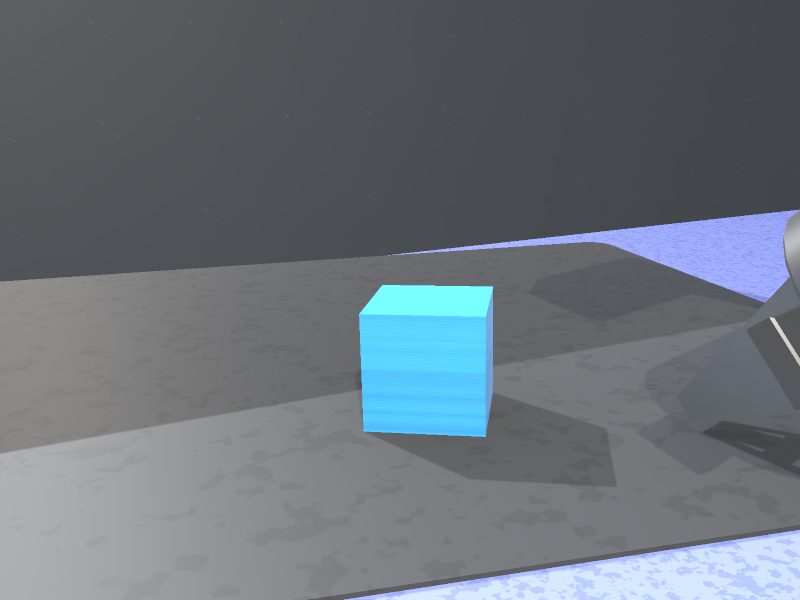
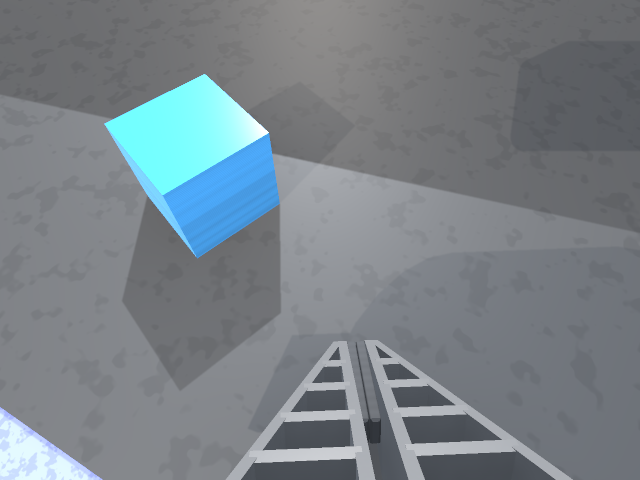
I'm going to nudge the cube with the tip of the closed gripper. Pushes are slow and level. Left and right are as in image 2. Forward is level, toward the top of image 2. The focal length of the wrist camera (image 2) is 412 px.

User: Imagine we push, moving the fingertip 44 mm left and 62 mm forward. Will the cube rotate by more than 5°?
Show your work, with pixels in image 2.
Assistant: The push goes from (355, 351) to (221, 174).
In image 2, it goes mostly up.
The center of mass is at (200, 167). Projected to the push's height, it's at (209, 189).
The push's line passes right of the center of mass.
Pushing up, right of the center of mass, turns it counterclockwise.
Answer: Yes.
